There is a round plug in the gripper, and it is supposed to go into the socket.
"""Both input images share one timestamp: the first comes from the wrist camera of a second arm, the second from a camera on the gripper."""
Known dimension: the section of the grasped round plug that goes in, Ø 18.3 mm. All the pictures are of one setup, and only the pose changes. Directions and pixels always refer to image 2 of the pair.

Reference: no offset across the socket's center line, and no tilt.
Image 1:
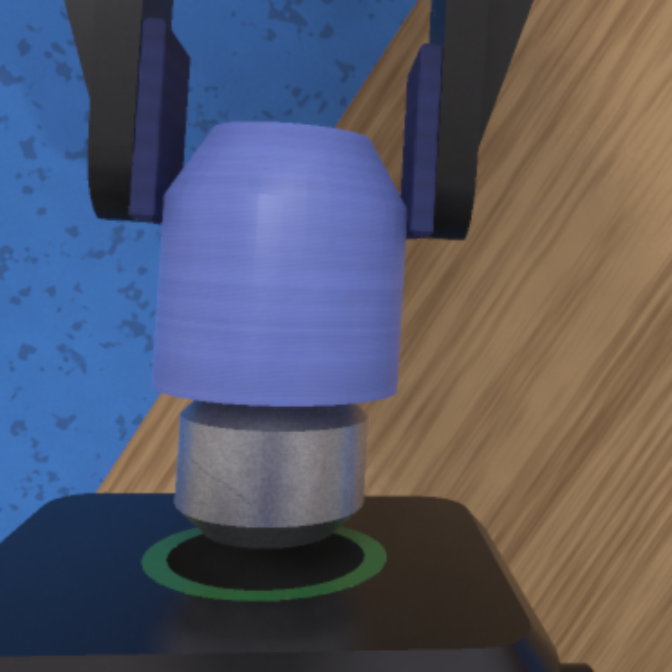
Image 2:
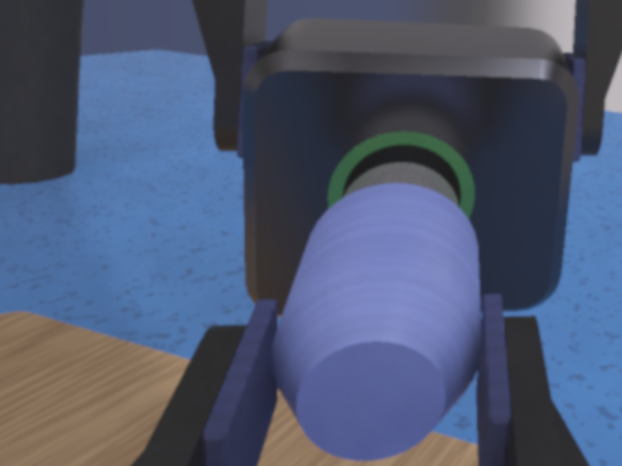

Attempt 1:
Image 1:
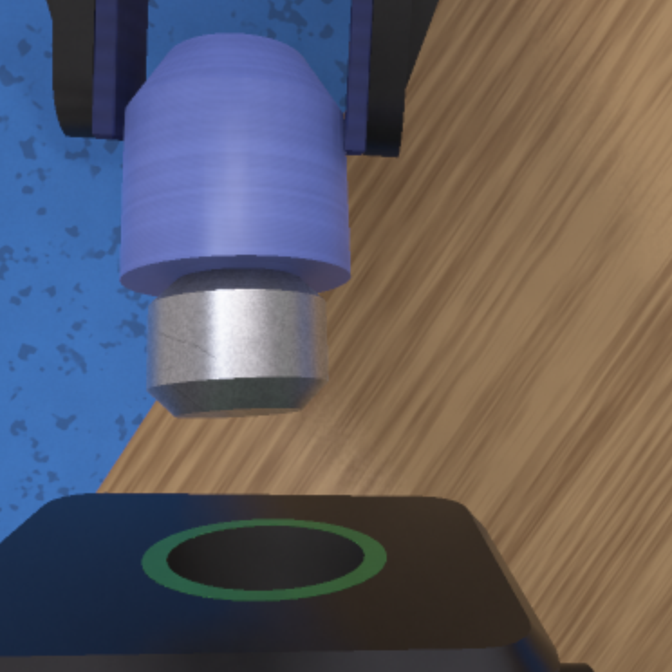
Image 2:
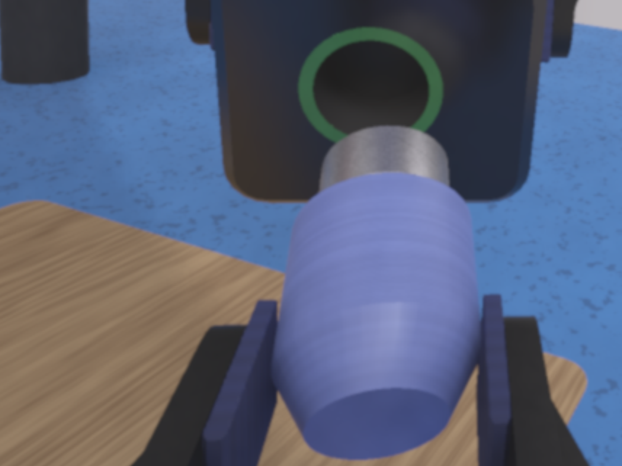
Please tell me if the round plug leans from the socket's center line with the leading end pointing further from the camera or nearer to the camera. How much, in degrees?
Nearer, 12 degrees
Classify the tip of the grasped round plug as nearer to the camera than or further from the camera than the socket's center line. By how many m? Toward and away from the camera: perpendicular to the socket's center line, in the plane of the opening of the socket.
Further, 0.003 m
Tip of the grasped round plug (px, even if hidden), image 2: (386, 155)
